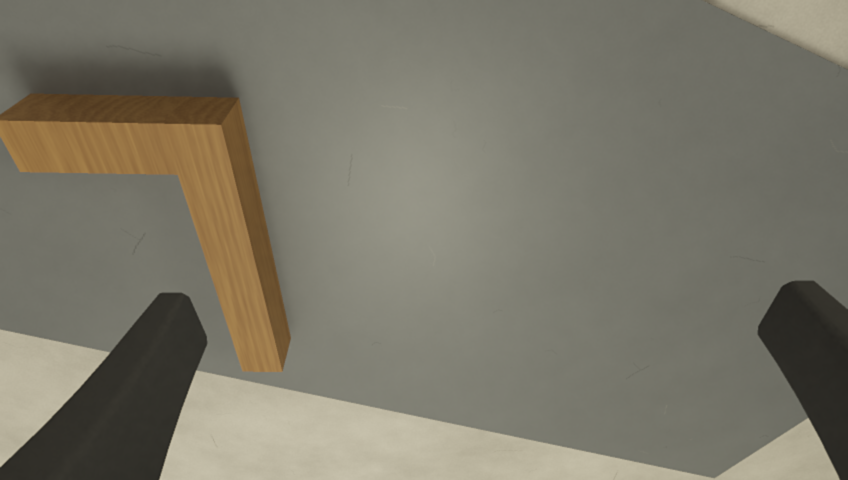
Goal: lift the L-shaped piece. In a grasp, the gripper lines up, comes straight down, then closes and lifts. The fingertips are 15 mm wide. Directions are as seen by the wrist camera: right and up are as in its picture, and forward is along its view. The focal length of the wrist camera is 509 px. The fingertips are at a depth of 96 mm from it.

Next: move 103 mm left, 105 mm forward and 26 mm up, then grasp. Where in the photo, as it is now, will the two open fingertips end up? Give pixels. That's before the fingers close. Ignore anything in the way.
(55, 211) and (328, 205)

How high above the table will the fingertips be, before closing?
11 mm

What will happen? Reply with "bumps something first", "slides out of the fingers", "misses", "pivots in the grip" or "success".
success

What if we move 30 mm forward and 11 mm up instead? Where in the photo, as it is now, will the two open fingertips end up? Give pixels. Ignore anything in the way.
(251, 255) and (688, 246)

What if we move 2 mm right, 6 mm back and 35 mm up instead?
(191, 127) and (804, 113)

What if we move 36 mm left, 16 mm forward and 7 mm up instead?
(66, 276) and (555, 267)

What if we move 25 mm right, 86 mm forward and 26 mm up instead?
(373, 208) and (674, 202)
